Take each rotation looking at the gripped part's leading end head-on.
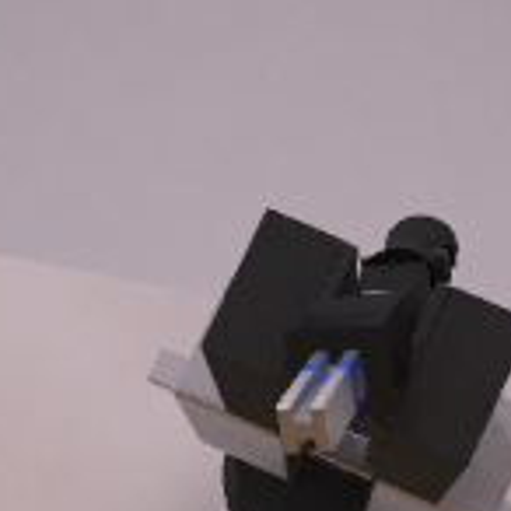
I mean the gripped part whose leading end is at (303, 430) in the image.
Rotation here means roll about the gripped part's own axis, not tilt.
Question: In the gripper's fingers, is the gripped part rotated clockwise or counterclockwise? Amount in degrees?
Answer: Counterclockwise, 29°
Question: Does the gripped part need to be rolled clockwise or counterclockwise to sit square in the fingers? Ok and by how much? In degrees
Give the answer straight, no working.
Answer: Clockwise, 29°
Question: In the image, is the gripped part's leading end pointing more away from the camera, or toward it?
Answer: Toward
